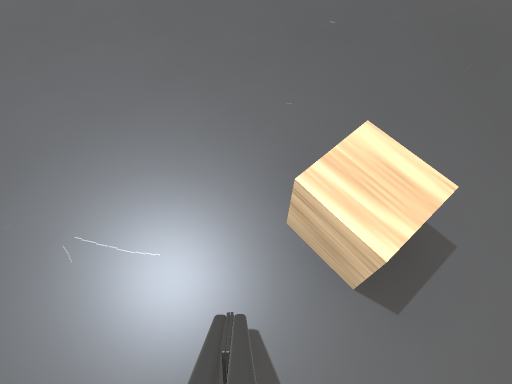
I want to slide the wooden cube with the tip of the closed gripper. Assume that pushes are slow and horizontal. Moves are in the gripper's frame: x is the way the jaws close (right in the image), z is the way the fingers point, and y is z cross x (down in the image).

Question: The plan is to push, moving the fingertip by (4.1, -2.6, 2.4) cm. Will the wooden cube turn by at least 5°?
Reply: No.
